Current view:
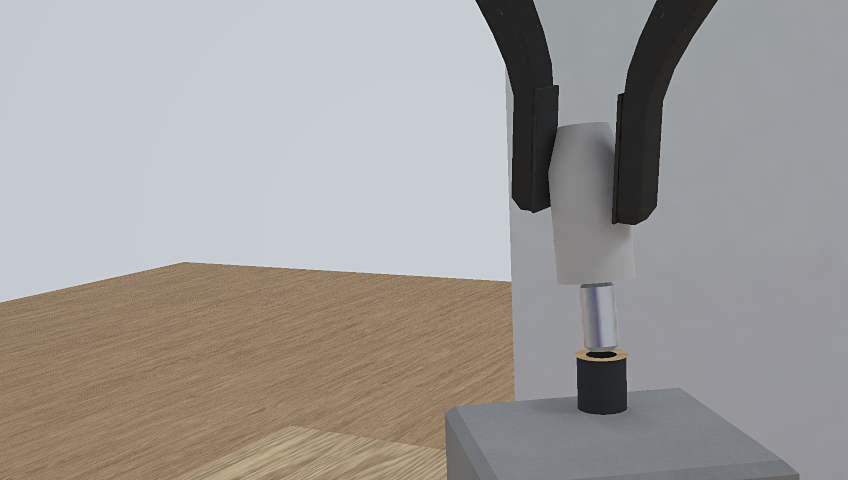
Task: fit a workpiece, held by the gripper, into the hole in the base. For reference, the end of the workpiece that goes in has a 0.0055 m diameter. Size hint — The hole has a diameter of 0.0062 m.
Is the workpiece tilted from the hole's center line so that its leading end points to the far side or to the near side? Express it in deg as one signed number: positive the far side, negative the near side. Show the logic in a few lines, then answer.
If it were straight, the workpiece would be seen about 76° from end-on
It's seen about 83° from end-on
Its upper end leans 83 - 76 = 7° to the far side, so its leading end points to the near side
=> -7
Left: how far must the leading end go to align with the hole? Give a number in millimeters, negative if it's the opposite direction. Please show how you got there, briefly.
Leading end at (602, 350), hole at (601, 354)
Gap along the axis ≈ 12.2 mm
Pushed straight in, it lands at (603, 424)
Its miss has a component of 0.8 px right
Scale that way ≈ 5.61 px/mm
Offset = 0.8 / 5.61 = 0.1 mm
=> 0.1
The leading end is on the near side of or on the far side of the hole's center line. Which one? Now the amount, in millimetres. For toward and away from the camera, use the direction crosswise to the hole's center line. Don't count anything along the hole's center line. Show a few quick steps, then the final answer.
Leading end at (602, 350), hole at (601, 354)
Gap along the axis ≈ 12.2 mm
Pushed straight in, it lands at (603, 424)
Its miss has a component of 69.1 px to the near side
Scale that way ≈ 1.55 px/mm
Offset = 69.1 / 1.55 = 44.6 mm
=> 44.6 mm to the near side
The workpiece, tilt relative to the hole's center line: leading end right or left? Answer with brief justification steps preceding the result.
Leading end at (602, 350)
30 mm back along its center line: (586, 160)
If it were straight, that would be at (598, 160)
The difference has a component of 12.7 px left
At about 6.52 px/mm, that's 12.7 / 6.52 = 1.9 mm
Its upper end leans asin(1.9 / 30) = 4° that way, so its leading end points right
=> right
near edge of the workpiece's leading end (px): (602, 351)
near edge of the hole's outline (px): (601, 358)
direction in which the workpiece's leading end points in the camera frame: [0.09, 1.00, 0.01]
